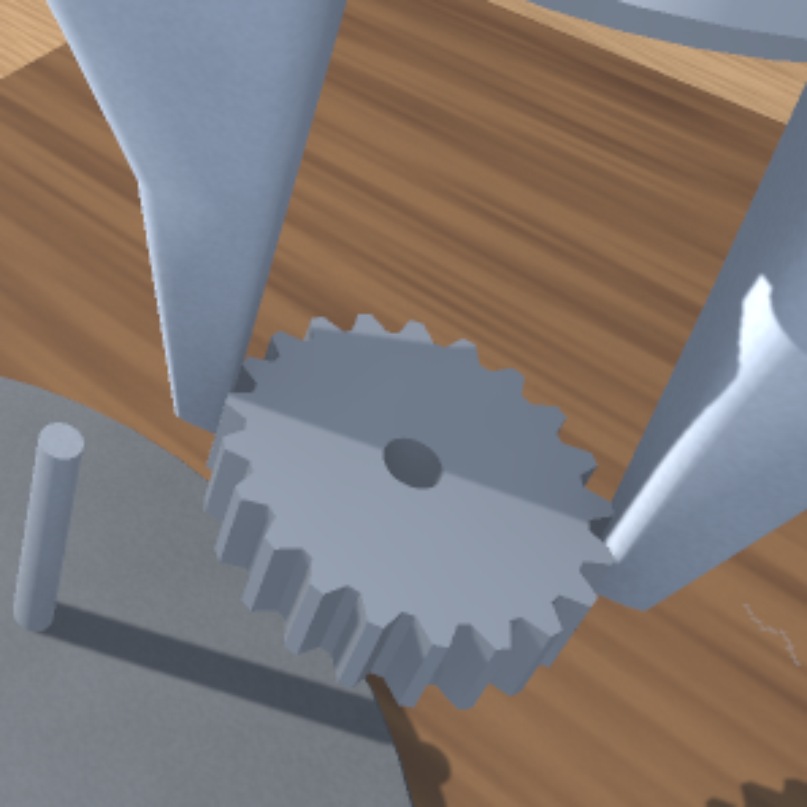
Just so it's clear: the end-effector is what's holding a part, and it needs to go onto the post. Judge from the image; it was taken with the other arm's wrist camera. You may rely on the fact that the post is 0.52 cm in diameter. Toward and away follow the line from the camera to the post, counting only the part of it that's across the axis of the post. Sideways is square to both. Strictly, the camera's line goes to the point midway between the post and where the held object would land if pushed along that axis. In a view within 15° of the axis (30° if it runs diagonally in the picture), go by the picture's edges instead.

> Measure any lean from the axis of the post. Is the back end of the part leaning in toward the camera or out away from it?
toward
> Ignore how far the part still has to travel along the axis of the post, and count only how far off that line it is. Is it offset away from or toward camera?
Toward
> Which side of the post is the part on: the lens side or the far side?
the lens side
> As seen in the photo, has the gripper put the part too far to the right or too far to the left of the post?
It has put it too far to the right.
